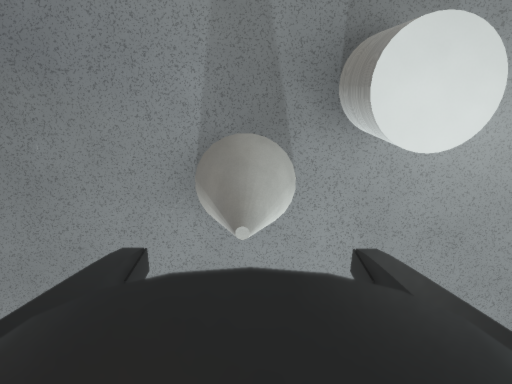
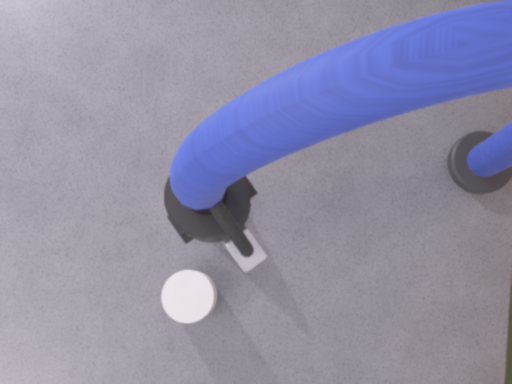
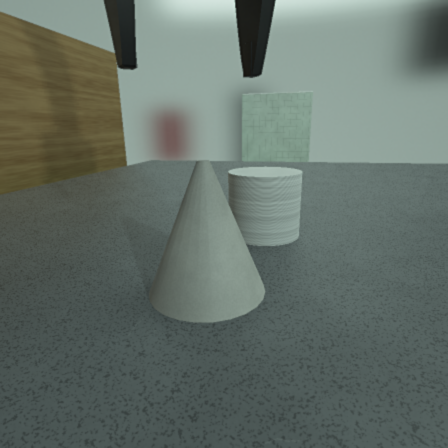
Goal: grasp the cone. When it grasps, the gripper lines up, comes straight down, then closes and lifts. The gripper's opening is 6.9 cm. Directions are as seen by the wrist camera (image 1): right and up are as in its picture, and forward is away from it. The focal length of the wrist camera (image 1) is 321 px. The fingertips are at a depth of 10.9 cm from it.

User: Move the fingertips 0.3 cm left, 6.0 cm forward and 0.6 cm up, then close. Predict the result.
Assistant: It's held firmly, and lifts cleanly.

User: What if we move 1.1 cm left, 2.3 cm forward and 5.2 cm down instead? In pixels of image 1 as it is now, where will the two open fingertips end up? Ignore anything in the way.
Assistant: (140, 375) and (308, 375)

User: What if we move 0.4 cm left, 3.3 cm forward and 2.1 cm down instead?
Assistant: (164, 290) and (320, 291)

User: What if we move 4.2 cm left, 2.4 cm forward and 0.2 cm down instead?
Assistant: (65, 252) and (233, 252)

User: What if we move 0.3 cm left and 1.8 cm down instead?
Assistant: (139, 313) and (342, 313)

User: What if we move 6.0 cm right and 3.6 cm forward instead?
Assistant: (308, 242) and (460, 243)

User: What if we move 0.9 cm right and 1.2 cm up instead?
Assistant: (174, 223) and (376, 225)

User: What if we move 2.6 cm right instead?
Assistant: (223, 258) and (425, 259)
